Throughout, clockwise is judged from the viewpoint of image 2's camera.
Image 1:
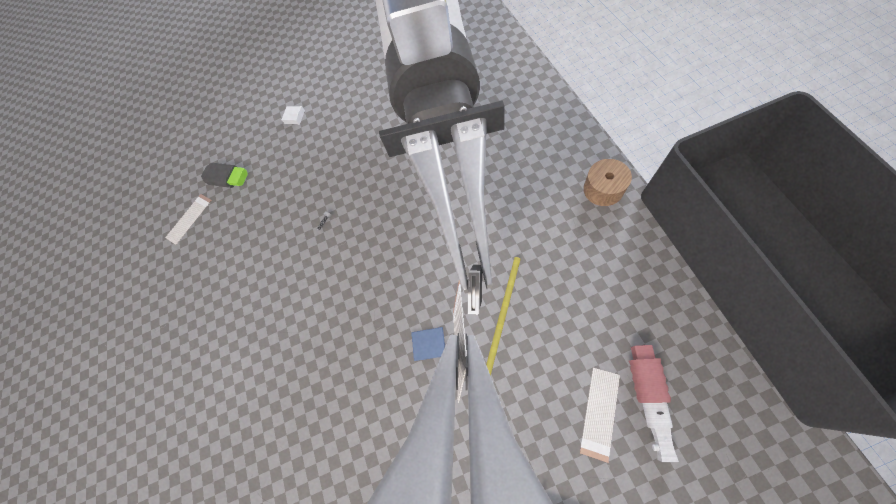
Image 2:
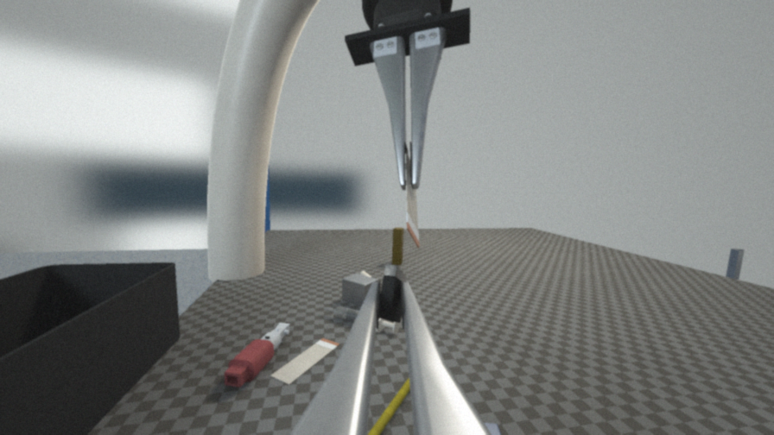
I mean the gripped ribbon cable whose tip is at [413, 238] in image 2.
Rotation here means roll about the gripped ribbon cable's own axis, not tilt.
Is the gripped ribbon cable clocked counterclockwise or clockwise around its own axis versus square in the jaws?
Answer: Counterclockwise
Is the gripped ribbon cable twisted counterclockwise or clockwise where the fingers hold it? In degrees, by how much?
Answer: Counterclockwise, 9°
